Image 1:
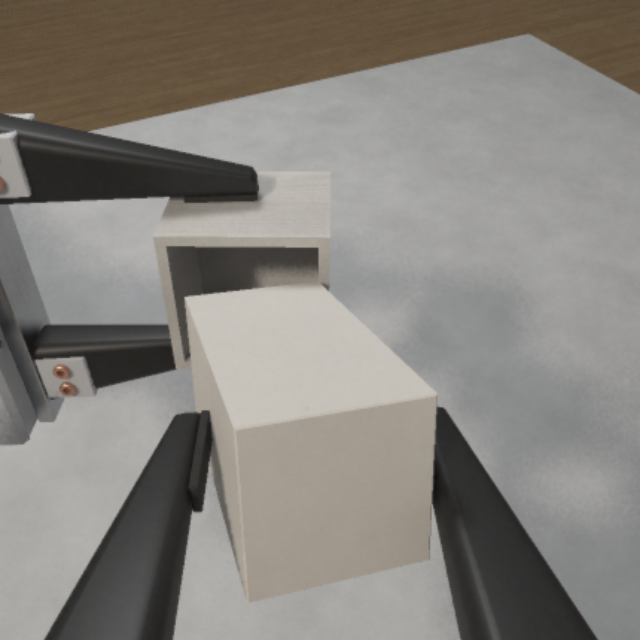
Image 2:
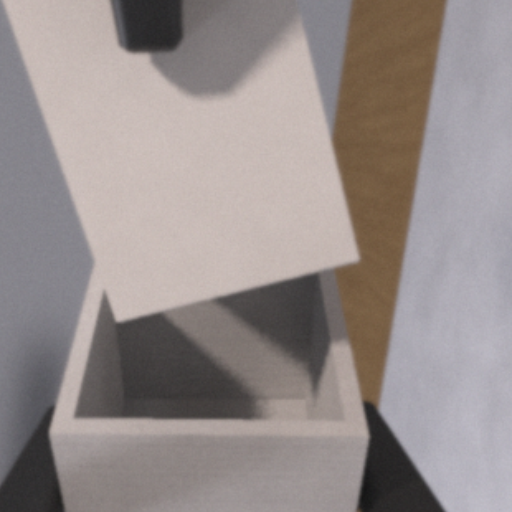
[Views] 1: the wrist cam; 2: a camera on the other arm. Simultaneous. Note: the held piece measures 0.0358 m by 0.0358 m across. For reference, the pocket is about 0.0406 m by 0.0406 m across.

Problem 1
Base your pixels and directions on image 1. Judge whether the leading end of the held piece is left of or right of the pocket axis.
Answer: Right
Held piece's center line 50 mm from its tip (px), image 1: (308,443)
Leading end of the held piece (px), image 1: (256,351)
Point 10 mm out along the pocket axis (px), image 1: (243,330)
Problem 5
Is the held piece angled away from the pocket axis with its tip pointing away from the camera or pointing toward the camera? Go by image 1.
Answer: Away
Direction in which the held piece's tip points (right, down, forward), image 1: [-0.28, -0.33, 0.90]
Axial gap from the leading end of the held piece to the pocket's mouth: 12.7 mm
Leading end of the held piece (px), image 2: (240,259)
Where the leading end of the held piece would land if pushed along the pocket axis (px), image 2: (239,319)
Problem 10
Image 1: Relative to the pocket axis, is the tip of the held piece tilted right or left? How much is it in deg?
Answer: Left, 15°
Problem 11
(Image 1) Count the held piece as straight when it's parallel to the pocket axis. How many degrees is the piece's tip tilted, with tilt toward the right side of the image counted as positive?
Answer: -15°
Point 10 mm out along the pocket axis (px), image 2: (210,285)
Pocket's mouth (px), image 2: (210,332)
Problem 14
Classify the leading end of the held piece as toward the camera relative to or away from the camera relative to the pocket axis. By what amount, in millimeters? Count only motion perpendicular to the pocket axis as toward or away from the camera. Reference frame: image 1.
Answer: Away, 4.2 mm
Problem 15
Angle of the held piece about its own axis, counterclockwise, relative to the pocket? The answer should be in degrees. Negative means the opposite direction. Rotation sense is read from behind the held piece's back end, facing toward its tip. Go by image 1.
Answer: -1
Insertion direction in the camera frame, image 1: [0.04, -0.61, 0.79]
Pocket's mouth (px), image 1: (246,308)
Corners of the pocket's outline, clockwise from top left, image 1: (165,246), (318,247), (318,363), (184,361)
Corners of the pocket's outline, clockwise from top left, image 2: (109,266), (317,266), (345,420), (73,418)
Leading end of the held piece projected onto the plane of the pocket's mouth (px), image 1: (260,322)
